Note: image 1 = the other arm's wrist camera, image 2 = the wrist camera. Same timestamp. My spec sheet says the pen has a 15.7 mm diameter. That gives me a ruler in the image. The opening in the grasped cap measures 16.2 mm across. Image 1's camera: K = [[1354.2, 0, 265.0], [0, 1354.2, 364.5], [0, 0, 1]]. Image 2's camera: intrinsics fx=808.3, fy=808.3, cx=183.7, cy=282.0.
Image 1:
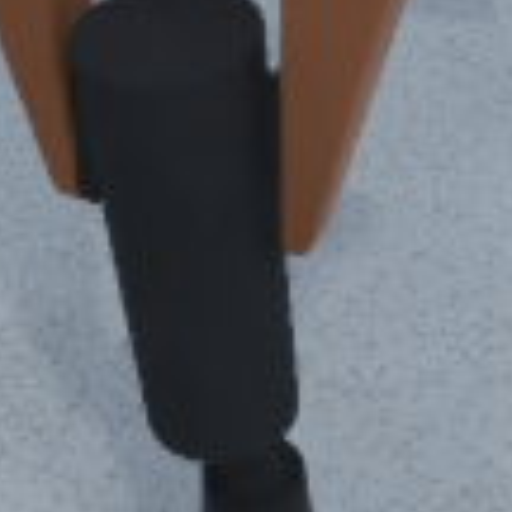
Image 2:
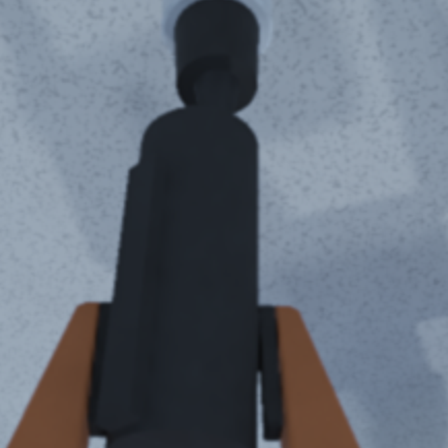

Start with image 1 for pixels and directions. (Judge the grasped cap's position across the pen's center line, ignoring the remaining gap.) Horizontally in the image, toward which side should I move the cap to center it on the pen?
The right.
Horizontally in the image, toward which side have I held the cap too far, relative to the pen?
The left.
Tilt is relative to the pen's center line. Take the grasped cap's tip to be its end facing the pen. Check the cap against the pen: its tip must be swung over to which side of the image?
Left
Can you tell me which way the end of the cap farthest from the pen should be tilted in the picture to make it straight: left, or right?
Right
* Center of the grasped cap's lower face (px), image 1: (223, 406)
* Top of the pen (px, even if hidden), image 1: (249, 425)
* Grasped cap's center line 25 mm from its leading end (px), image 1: (200, 256)
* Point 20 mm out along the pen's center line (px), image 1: (239, 313)
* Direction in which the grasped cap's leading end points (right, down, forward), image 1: [0.08, 0.70, 0.71]
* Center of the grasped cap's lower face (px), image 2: (199, 148)
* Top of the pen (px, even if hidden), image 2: (217, 126)
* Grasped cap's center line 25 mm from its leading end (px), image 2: (192, 272)
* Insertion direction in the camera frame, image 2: [0.02, -0.82, 0.57]
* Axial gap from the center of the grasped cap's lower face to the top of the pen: 3.8 mm
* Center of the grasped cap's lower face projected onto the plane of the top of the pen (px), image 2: (200, 132)
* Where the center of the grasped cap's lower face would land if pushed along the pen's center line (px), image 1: (225, 426)
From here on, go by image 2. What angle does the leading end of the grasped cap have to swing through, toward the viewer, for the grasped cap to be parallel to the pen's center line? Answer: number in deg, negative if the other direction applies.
0
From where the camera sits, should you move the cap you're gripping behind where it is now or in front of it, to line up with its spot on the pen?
In front
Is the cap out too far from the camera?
Yes
